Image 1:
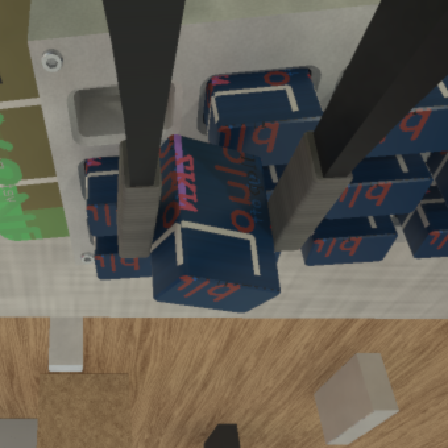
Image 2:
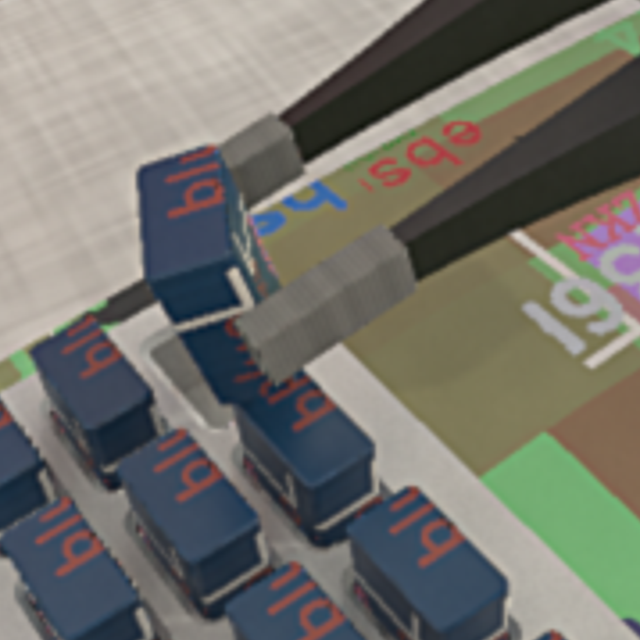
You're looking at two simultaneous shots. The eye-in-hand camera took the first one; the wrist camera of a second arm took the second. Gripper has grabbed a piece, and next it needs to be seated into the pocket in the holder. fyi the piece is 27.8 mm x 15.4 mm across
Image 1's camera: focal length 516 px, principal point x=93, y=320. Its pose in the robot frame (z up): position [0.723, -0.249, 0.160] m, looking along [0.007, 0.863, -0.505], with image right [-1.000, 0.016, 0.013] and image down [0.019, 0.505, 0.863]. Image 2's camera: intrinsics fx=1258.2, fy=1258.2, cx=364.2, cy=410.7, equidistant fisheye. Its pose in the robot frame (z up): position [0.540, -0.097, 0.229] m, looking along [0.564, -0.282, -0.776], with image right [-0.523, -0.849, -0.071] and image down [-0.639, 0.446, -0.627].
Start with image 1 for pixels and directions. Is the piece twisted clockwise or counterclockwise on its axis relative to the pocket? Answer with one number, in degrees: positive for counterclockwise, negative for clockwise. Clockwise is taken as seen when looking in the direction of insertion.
-27

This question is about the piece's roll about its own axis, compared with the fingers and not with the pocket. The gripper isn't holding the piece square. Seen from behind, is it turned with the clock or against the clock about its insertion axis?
It's turned with the clock.

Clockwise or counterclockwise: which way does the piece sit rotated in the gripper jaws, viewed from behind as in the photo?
Clockwise

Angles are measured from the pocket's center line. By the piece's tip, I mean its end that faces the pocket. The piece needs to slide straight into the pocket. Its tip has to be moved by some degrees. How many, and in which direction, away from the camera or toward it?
11 degrees, away from the camera.

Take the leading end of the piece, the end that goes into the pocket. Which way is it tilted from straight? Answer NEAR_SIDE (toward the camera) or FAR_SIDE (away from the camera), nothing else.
NEAR_SIDE

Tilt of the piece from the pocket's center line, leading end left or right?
right

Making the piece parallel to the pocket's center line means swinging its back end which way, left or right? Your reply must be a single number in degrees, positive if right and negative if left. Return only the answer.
2
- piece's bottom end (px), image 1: x=202, y=161
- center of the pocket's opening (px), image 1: x=125, y=114
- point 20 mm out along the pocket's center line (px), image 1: x=128, y=163
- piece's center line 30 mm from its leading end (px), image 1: x=213, y=263
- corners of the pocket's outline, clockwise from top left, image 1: x=72, y=94, x=176, y=84, x=174, y=133, x=79, y=142
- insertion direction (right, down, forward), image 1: [-0.01, -0.86, 0.51]
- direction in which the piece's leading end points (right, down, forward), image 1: [-0.02, -0.94, 0.33]
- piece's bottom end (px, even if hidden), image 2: x=250, y=340
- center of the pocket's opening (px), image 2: x=210, y=365
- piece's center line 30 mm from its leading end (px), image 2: x=198, y=241
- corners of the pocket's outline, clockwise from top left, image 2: x=144, y=346, x=207, y=309, x=280, y=386, x=213, y=426
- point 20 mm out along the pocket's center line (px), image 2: x=194, y=300
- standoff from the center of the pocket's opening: 2.3 cm
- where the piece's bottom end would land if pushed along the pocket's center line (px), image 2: x=266, y=417
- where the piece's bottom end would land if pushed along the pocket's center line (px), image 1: x=192, y=104

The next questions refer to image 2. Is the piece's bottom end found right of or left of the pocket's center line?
right
